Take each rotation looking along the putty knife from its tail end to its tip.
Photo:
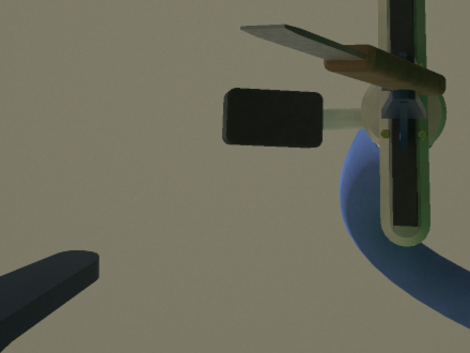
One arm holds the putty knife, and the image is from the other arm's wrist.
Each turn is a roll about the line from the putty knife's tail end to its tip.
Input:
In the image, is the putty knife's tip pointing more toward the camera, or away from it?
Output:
toward

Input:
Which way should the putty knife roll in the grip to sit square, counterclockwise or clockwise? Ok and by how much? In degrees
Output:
clockwise, 4 deg

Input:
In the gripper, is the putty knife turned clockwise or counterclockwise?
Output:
counterclockwise
